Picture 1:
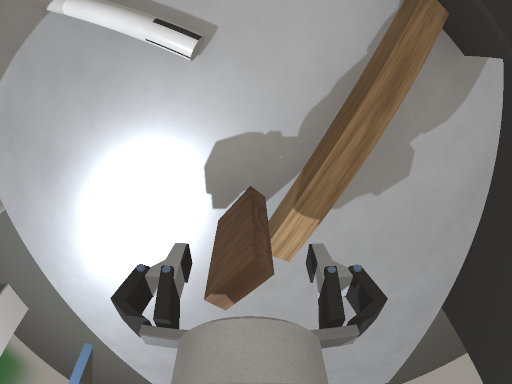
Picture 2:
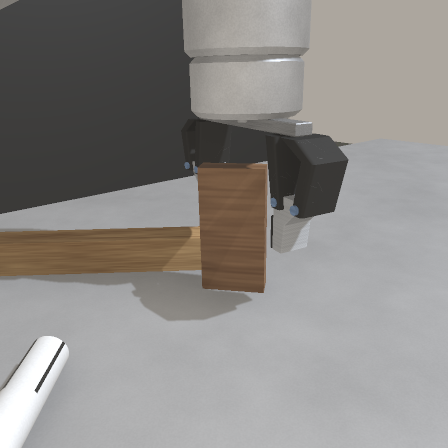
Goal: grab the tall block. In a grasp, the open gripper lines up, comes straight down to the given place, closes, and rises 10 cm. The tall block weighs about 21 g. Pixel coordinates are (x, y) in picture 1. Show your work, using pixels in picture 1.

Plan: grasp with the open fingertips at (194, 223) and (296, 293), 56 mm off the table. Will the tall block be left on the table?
Way in: clear.
The fingers overlap it by 16 mm from their tips.
Width at the pads: 14 mm
Once gripped, the pads press on it head-on.
Weight: about 21 g
Center of mass: (239, 240), 6 mm horizontally from the middle of where it's gripped
The pads can hold that.
Answer: No.
